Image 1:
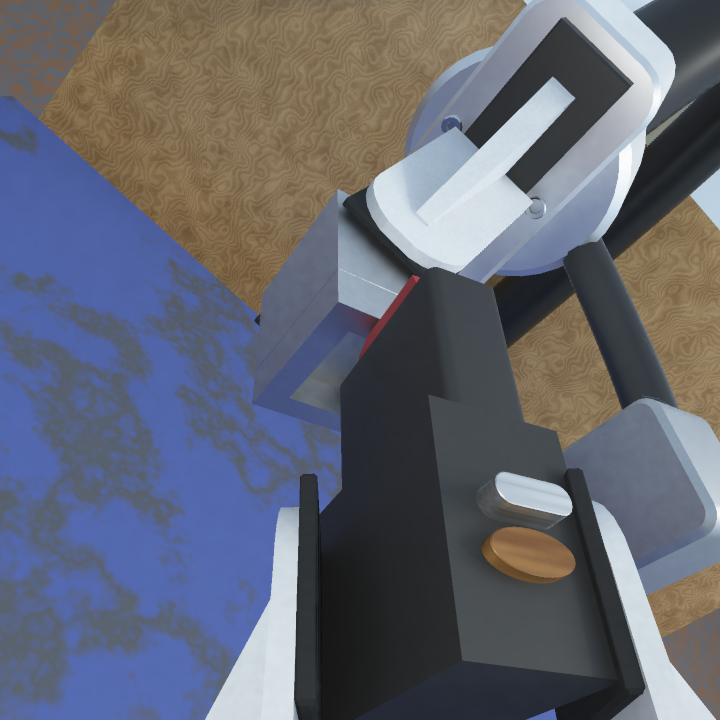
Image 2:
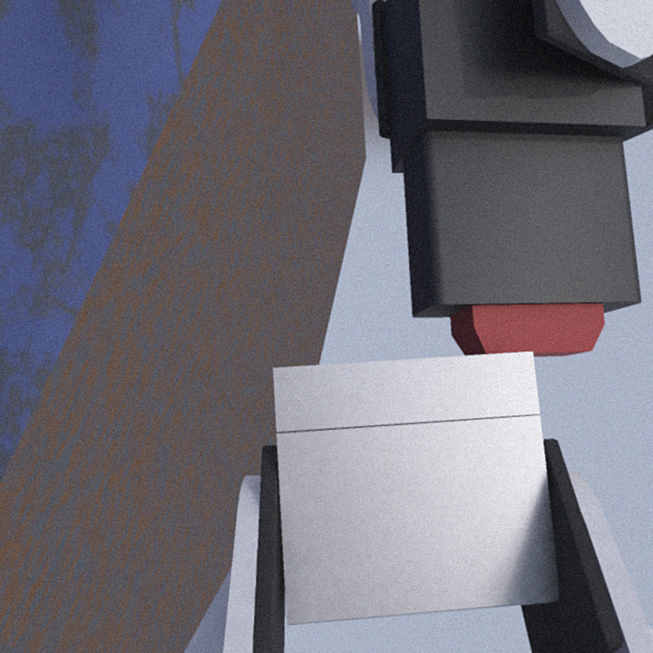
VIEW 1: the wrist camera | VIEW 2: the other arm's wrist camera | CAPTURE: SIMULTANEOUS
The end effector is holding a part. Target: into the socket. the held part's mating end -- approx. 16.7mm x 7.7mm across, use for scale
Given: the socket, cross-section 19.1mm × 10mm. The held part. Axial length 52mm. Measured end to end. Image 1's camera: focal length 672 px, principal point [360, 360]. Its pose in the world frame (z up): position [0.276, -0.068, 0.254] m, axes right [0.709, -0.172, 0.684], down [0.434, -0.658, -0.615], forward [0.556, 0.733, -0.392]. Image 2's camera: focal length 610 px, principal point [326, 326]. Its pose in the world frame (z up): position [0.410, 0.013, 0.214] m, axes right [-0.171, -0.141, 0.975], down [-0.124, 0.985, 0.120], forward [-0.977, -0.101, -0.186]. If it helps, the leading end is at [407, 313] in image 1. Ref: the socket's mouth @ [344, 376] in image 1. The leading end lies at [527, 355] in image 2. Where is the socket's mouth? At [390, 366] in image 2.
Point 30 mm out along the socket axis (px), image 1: [347, 557]
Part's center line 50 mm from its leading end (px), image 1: [451, 693]
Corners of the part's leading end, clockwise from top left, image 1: [412, 274], [451, 288], [403, 348], [366, 337]
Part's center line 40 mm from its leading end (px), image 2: [501, 58]
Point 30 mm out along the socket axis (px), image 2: [372, 135]
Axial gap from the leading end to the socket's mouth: 0.3 mm
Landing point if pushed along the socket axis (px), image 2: [528, 357]
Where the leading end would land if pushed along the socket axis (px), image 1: [407, 312]
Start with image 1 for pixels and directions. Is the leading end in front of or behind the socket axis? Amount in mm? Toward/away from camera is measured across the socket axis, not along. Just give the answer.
In front, 14.2 mm
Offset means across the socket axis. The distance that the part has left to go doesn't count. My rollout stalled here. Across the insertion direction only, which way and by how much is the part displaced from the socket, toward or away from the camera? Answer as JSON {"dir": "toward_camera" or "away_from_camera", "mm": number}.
{"dir": "toward_camera", "mm": 14.2}
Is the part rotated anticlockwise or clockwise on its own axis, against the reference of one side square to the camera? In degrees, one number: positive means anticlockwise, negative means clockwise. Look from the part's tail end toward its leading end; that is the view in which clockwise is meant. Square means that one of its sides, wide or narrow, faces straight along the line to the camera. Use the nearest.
-34
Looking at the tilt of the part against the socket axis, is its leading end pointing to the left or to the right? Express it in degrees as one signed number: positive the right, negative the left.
-1
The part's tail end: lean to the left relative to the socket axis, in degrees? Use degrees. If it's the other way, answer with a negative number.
-1
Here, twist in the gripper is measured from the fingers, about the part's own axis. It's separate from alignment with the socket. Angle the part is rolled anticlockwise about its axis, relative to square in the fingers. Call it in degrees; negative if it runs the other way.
-25
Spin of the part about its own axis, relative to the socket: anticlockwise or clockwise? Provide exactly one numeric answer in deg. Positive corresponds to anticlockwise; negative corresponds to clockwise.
6
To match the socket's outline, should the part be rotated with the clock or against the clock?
with
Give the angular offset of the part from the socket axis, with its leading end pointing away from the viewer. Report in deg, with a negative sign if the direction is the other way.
1
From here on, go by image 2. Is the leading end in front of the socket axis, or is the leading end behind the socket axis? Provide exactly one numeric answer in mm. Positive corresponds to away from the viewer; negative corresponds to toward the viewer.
4.6
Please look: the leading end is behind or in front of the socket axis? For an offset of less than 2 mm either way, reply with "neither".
Behind
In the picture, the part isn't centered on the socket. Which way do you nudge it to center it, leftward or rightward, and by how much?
Leftward, 16.7 mm
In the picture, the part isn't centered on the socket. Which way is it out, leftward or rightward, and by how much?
Rightward, 16.7 mm
